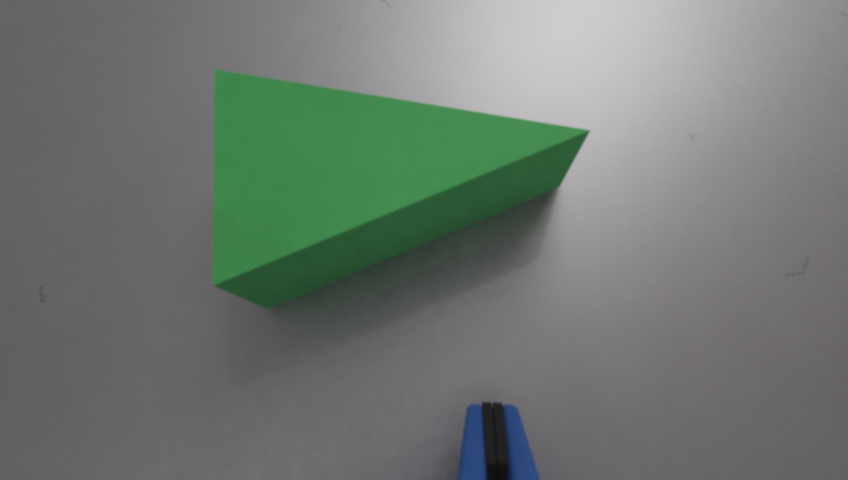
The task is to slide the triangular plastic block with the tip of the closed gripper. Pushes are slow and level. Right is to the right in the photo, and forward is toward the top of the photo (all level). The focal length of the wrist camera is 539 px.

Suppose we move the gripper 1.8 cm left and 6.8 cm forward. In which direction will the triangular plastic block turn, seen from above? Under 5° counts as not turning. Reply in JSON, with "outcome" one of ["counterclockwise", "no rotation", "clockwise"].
{"outcome": "counterclockwise"}
